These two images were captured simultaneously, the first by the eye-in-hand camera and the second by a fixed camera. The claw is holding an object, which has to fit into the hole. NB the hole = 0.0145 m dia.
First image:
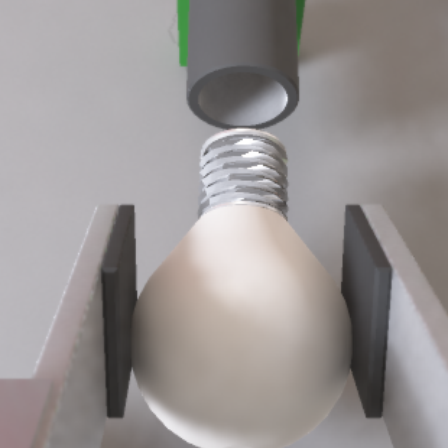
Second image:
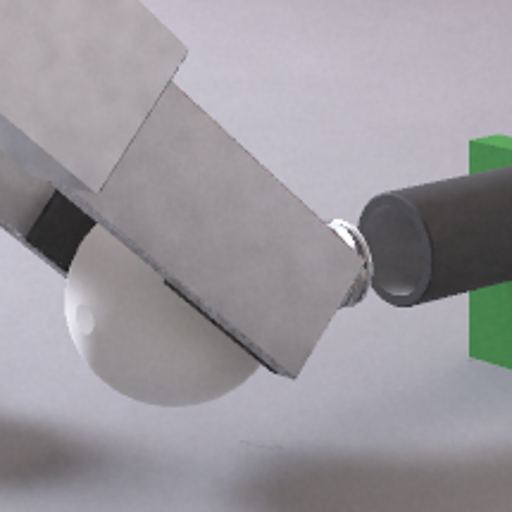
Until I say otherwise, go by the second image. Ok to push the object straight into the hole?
Yes. It's lined up and straight, so push it straight in.
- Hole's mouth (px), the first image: (242, 100)
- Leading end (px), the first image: (243, 151)
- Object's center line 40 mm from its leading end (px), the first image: (239, 394)
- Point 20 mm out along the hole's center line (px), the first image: (243, 206)
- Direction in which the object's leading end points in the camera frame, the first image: [0.03, -0.87, 0.48]
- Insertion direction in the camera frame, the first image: [0.01, -0.88, 0.48]
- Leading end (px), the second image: (345, 262)
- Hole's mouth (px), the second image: (393, 250)
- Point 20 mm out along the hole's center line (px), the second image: (295, 273)
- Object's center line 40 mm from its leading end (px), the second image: (130, 309)
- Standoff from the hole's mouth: 10.0 mm
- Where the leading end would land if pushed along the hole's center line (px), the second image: (393, 250)
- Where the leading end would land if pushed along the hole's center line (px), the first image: (243, 100)
